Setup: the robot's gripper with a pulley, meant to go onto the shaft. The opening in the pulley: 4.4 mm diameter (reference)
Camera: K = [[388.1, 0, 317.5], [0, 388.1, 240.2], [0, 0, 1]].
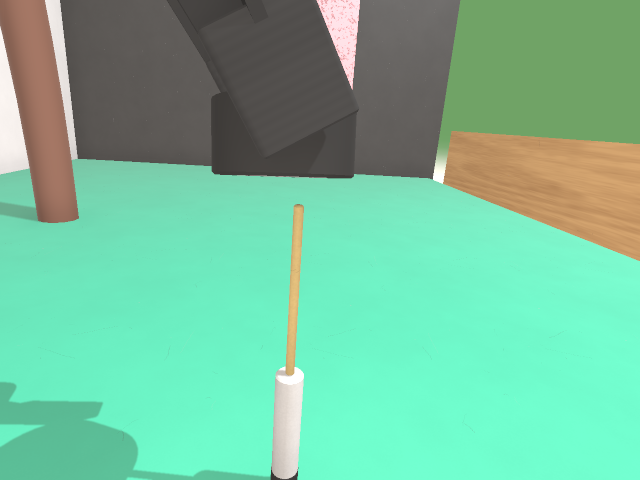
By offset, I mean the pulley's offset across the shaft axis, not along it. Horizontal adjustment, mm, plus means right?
5 mm
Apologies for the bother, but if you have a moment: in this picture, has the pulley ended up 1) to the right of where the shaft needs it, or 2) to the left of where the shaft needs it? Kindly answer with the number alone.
2
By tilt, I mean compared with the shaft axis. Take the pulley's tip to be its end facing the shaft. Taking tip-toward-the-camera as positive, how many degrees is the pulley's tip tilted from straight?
8 degrees
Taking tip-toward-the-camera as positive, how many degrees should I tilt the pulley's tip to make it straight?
-8 degrees
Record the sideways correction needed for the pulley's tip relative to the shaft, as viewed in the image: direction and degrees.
Left, 2°
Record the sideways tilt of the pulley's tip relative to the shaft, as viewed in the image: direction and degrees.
Right, 2°
